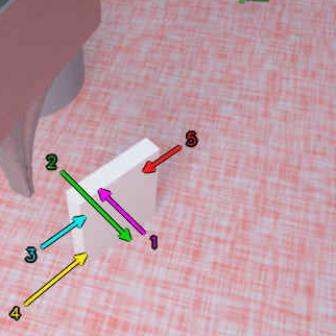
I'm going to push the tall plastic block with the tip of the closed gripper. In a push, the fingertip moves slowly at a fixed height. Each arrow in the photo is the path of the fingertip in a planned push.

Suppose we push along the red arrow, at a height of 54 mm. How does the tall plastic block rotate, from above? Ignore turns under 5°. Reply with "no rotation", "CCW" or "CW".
no rotation
